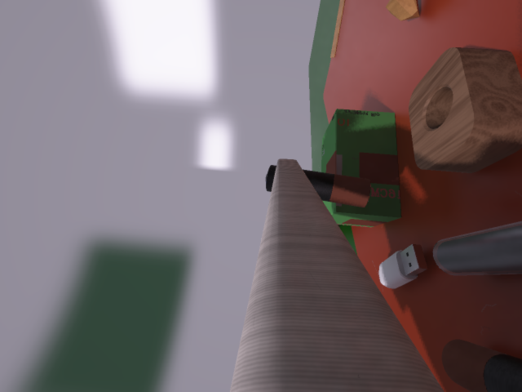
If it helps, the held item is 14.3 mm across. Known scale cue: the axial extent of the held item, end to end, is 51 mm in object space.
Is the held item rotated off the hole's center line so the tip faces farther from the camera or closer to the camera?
Closer
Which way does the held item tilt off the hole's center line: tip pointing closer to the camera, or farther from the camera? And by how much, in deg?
Closer, 10°
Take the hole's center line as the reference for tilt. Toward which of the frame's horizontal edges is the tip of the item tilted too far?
Toward the bottom edge
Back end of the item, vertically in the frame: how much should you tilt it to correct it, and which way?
3°, down
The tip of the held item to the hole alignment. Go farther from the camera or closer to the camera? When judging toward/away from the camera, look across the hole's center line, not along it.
Closer
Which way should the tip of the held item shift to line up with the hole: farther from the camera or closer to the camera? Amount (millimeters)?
Closer, 17.9 mm
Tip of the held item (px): (366, 193)
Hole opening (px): (436, 108)
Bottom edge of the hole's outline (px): (431, 128)
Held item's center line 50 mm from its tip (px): (268, 178)
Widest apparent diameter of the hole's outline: 45 px
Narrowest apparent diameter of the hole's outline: 23 px
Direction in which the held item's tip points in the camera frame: [0.97, 0.17, -0.20]
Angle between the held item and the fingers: 103°
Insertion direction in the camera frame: [1.00, 0.09, -0.04]
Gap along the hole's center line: 13.3 mm
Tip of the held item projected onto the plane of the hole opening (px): (394, 195)
